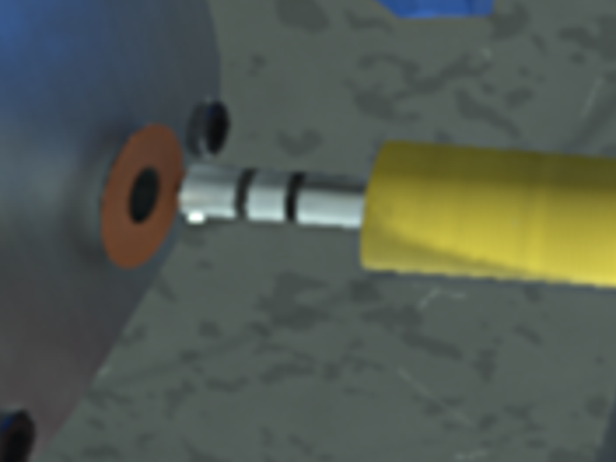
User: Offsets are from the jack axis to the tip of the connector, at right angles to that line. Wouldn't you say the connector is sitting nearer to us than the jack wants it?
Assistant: No
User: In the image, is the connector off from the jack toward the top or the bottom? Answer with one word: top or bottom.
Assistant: top
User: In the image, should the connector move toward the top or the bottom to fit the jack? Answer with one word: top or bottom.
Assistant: bottom
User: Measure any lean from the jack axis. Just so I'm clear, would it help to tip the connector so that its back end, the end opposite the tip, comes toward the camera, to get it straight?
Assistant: Yes
